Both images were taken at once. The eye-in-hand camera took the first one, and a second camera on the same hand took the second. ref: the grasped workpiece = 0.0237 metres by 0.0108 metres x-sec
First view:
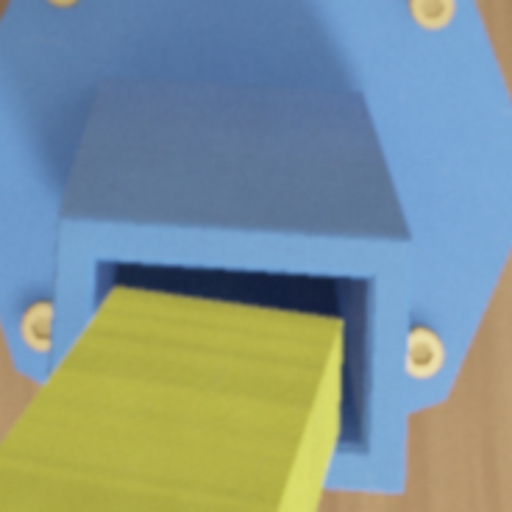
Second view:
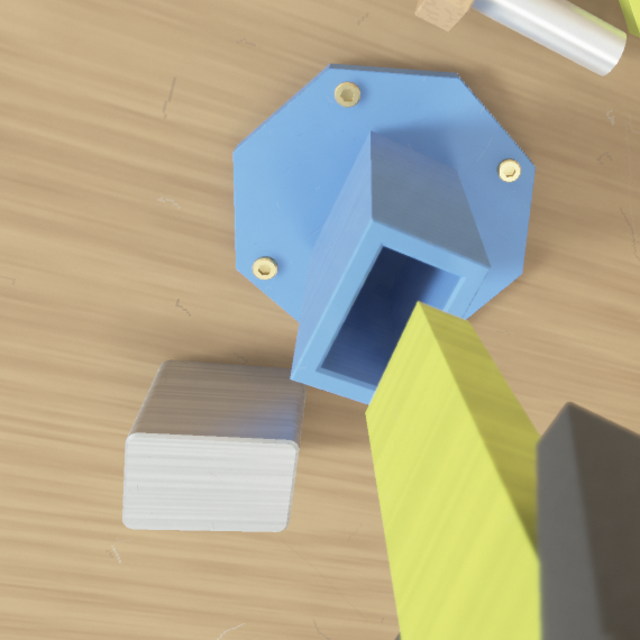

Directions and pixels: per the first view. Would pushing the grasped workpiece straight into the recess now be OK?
Not yet. Tilt the grasped workpiece's tail end 11° right, pivoting on its tip. Shift the grasped workpiece 4.9 mm to the far side. Then slide it straight in.
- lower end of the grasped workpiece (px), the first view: [224, 357]
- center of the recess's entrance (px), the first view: [227, 353]
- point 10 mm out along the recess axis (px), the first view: [227, 393]
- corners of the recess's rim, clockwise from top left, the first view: [95, 261], [369, 279], [363, 447], [86, 427]
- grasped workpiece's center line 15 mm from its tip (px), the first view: [192, 422]
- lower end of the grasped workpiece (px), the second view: [417, 365]
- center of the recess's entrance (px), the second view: [390, 324]
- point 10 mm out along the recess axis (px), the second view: [392, 350]
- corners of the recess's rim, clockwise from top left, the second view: [383, 247], [461, 278], [397, 395], [320, 369]
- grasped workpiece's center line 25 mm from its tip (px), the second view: [438, 426]
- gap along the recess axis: 13.3 mm
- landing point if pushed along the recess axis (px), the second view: [413, 330]
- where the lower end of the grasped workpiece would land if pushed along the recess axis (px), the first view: [224, 306]
